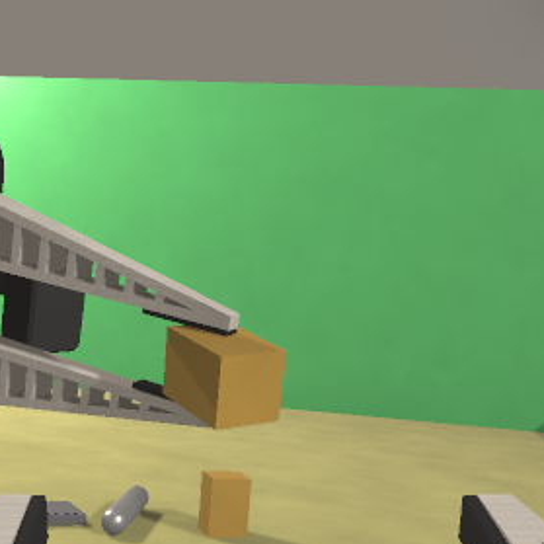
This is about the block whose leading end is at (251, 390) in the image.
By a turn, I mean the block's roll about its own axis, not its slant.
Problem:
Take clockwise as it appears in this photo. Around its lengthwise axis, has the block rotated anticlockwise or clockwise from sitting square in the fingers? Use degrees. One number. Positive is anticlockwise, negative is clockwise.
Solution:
5
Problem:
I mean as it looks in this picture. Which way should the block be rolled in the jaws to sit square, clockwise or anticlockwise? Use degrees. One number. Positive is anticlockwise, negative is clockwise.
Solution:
-5
